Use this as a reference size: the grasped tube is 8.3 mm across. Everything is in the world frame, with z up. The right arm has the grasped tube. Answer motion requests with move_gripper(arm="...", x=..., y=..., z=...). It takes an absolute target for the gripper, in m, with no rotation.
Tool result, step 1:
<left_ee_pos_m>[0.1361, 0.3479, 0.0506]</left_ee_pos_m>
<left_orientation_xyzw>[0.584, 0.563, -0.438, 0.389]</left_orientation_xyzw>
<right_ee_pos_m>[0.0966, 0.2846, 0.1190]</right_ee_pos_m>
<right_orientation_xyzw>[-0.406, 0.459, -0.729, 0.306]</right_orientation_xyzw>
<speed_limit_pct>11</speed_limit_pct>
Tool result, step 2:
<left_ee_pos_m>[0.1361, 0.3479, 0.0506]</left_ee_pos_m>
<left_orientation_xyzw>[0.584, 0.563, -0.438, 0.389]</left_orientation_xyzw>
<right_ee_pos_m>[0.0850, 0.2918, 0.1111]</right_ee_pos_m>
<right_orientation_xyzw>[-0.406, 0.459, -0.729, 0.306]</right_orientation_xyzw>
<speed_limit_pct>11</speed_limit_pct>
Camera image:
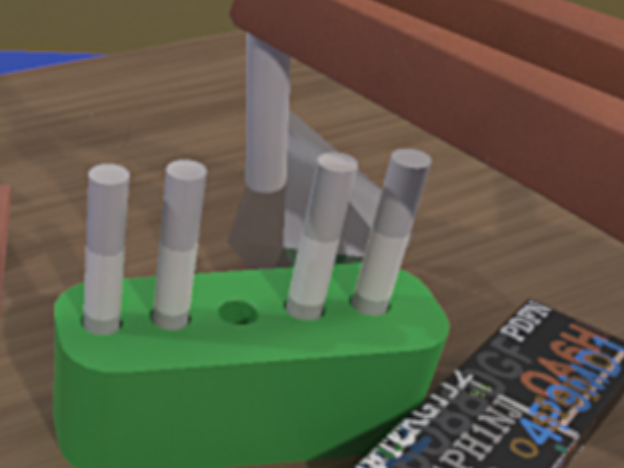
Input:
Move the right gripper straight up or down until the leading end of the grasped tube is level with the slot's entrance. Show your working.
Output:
Now at [0.0850, 0.2918, 0.1111]
Move by [0.0000, 0.0000, -0.0347]
x: 0.0850 + 0.0000 = 0.0850
y: 0.2918 + 0.0000 = 0.2918
z: 0.1111 - 0.0347 = 0.0764
Final answer: move_gripper(arm="right", x=0.0850, y=0.2918, z=0.0764)

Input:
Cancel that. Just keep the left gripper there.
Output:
move_gripper(arm="left", x=0.1361, y=0.3479, z=0.0506)

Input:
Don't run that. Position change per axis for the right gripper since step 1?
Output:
[-0.0116, 0.0072, -0.0079]

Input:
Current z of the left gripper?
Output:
0.0506
